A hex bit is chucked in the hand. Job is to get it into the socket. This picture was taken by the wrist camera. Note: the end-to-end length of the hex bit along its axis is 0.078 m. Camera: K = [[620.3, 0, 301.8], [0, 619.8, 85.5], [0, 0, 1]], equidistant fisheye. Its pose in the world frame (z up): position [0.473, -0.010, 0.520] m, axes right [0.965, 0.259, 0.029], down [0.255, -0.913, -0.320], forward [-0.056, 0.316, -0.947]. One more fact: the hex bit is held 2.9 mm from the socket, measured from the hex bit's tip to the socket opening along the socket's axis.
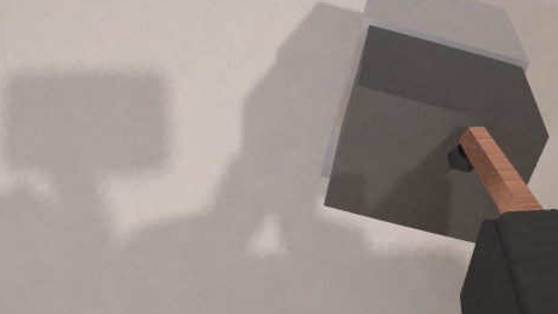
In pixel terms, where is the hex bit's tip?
(474, 139)
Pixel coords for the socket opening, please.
(464, 158)
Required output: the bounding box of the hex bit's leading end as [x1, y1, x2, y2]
[459, 126, 488, 152]
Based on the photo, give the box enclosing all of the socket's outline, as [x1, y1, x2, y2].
[448, 144, 481, 173]
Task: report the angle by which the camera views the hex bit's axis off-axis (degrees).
27 degrees
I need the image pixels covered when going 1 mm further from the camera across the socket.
4.6
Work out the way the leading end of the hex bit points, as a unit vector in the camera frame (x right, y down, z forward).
[0.00, -0.30, 0.95]
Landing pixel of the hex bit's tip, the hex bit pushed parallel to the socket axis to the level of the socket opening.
(472, 131)
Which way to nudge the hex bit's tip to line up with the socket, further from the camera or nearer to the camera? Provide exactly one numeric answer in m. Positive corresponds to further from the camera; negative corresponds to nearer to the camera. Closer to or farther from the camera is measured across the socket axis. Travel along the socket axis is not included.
0.0055
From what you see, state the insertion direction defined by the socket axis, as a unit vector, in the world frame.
[0.00, 0.71, -0.71]
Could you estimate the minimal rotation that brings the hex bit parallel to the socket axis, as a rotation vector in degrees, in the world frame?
[9, -5, -5]
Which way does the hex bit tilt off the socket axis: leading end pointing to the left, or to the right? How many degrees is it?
Left, 11 degrees
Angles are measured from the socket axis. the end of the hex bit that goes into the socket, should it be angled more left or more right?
right
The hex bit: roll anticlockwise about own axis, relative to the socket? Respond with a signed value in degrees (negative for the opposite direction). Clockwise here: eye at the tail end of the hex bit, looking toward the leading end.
13
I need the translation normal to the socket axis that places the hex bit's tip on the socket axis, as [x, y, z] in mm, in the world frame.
[0.5, -4.1, -4.1]
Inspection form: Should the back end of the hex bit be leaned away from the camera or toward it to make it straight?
The back end should be leaned 5° away from the camera.
